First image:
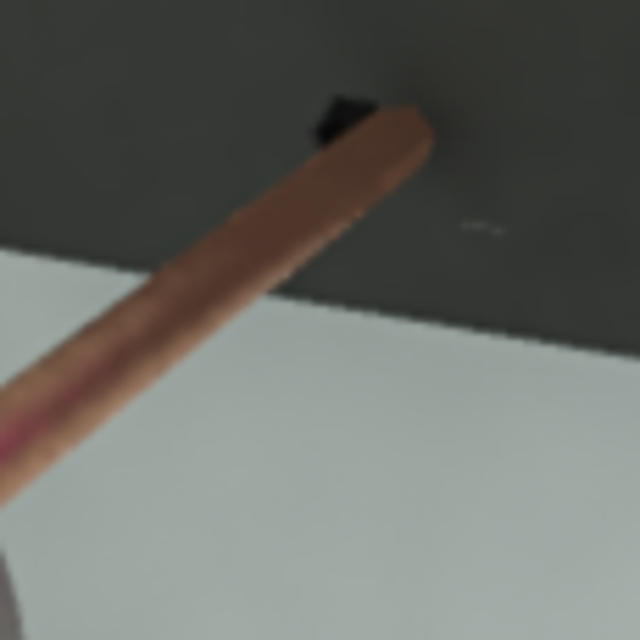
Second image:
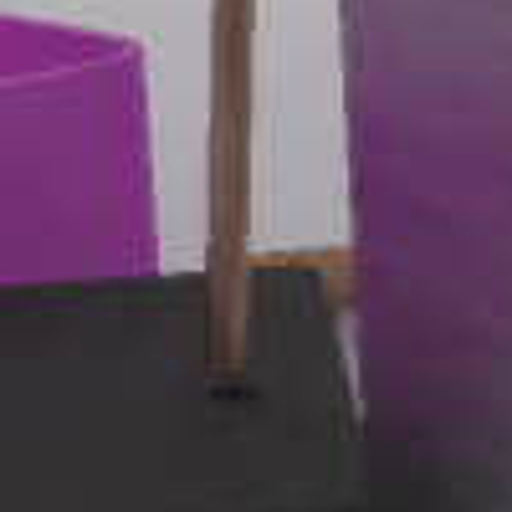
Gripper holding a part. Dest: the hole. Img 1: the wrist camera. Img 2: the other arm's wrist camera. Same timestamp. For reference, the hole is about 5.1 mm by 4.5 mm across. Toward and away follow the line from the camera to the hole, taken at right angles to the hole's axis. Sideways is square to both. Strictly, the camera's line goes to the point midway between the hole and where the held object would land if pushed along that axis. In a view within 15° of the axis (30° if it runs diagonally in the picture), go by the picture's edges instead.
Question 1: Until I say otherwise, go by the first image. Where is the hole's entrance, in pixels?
(349, 135)
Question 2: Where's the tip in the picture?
(403, 135)
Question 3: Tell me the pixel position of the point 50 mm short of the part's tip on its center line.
(40, 414)
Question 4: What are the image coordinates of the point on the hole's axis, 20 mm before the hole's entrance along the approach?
(228, 197)
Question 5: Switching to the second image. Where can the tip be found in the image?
(224, 370)
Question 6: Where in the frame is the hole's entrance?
(233, 392)
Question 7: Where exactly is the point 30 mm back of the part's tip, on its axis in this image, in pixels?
(231, 84)
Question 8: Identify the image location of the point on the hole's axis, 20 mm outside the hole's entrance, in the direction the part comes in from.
(221, 201)
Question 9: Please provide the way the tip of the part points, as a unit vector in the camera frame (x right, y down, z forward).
[-0.04, 0.97, 0.22]
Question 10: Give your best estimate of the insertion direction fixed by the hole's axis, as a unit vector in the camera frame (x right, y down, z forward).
[0.05, 0.97, 0.23]
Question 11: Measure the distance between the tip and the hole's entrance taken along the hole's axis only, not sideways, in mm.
1 mm
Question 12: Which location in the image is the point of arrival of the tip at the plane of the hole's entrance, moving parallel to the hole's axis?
(225, 381)
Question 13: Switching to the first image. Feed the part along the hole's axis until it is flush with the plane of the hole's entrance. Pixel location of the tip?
(409, 132)
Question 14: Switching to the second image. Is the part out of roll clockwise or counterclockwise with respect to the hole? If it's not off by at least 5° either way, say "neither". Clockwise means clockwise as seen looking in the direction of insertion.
counterclockwise
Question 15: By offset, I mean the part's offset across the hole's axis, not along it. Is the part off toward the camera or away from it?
away
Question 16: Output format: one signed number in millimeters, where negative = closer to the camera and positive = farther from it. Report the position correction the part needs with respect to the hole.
-4
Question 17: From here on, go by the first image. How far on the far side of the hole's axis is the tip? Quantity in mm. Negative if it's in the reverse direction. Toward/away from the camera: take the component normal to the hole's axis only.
-4
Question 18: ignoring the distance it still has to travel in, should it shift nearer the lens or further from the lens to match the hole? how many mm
further from the lens, 4 mm
